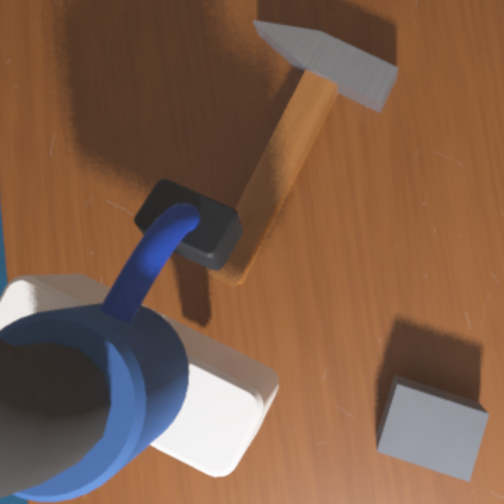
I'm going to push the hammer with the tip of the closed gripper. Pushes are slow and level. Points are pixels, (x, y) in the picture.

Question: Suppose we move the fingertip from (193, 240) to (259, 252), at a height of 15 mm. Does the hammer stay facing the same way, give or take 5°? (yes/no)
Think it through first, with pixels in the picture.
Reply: In the picture, it goes mostly right.
The center of mass is at (329, 75).
The push's line passes below the center of mass.
Pushing right, below the center of mass, turns it counterclockwise.
Answer: no
